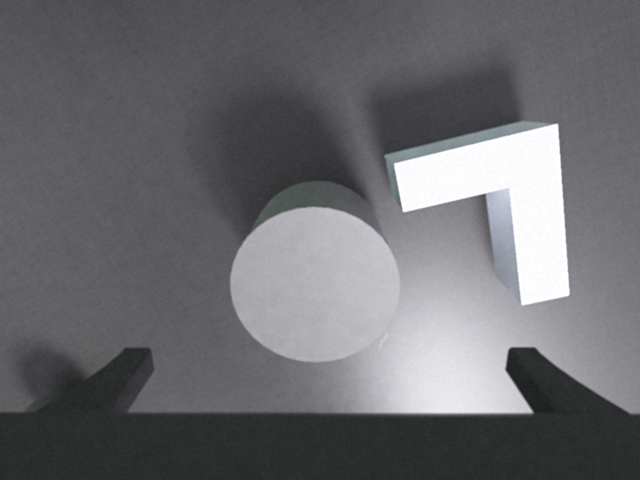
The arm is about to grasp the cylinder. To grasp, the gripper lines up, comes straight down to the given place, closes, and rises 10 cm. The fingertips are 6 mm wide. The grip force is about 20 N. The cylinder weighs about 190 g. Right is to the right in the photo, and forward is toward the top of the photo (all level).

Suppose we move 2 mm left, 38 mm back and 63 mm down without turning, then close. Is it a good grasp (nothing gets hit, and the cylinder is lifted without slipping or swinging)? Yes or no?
No
